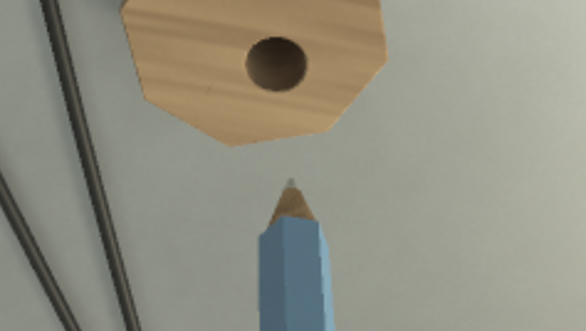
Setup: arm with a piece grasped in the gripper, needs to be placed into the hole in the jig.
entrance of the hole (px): [275, 64]
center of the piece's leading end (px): [291, 180]
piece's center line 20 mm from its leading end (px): [294, 264]
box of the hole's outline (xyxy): [245, 37, 306, 91]
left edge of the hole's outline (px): [245, 64]
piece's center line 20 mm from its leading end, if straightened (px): [290, 253]
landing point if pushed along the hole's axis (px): [291, 67]
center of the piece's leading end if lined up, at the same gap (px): [272, 177]
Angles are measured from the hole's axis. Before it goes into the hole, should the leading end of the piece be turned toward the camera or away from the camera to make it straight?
away
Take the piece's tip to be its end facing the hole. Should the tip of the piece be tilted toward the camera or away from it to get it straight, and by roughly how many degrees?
Away from the camera, 5.5°
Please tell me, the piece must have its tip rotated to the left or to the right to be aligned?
To the right.
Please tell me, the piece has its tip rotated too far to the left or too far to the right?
Too far to the left.
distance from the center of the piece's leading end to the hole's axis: 2.9 mm
